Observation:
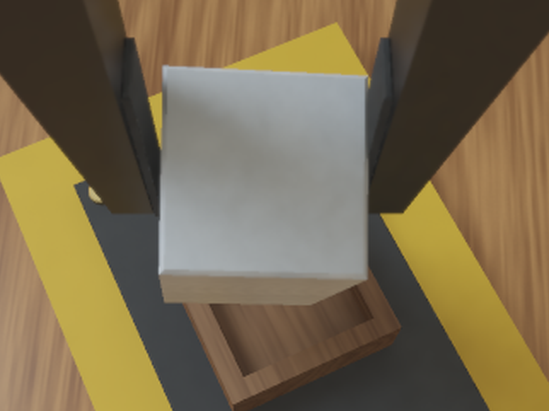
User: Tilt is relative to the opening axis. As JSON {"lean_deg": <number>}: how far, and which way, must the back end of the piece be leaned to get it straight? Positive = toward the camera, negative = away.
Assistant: {"lean_deg": -14}
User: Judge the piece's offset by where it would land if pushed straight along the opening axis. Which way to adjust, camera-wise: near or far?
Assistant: Near.
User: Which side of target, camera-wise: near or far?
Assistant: Far.
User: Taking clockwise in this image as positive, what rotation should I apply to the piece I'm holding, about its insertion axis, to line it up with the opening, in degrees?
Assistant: -25°
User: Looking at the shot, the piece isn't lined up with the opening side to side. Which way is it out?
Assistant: Left
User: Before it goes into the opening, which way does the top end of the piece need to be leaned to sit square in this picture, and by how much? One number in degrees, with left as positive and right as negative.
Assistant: 6°
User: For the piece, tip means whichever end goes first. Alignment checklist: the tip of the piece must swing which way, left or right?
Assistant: right
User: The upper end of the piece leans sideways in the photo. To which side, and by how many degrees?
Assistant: Right, 6°
